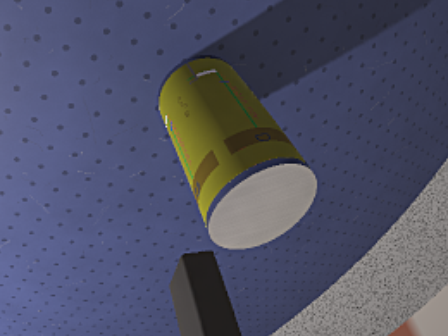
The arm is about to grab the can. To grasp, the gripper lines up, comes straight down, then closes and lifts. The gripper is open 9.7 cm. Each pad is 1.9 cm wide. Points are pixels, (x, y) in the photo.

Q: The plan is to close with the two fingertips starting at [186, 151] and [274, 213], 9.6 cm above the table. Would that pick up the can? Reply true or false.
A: true
